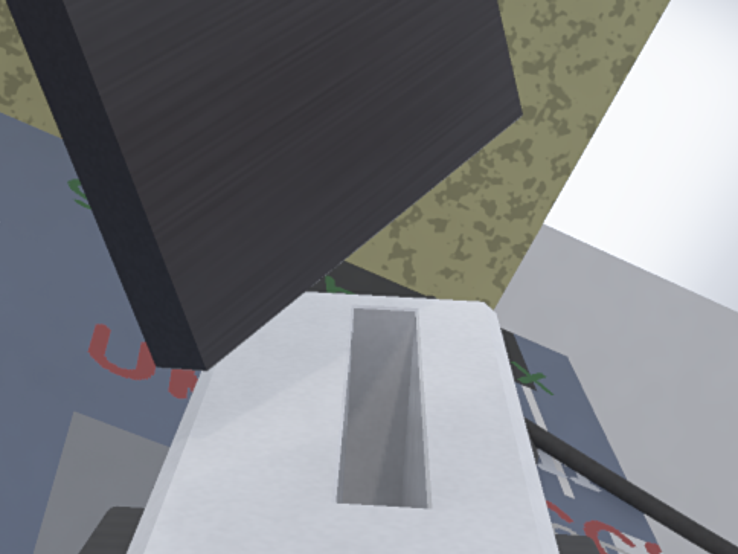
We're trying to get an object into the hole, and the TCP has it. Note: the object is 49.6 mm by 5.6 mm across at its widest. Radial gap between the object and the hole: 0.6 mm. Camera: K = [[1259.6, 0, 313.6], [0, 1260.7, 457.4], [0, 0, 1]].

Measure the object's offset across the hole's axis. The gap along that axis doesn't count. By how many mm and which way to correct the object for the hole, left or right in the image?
3 mm right
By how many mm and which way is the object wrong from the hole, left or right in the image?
3 mm left
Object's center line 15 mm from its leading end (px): x=311, y=61
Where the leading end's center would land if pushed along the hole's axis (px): x=352, y=384
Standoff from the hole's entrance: 15 mm
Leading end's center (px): x=361, y=227
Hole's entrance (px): x=383, y=386
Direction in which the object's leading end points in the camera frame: [0.29, 0.83, 0.47]
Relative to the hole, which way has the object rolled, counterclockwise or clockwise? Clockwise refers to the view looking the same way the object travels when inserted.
Clockwise
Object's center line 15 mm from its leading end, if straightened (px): x=372, y=50
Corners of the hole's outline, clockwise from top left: x=354, y=305, x=415, y=308, x=428, y=507, x=335, y=501
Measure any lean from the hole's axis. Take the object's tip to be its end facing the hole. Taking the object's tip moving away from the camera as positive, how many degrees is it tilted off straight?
8°
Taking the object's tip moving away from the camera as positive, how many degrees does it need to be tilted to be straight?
-8°
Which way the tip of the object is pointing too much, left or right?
It points too much to the right.
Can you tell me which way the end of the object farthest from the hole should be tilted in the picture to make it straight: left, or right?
Right
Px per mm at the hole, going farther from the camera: 3.7
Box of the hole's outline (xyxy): [335, 305, 428, 507]
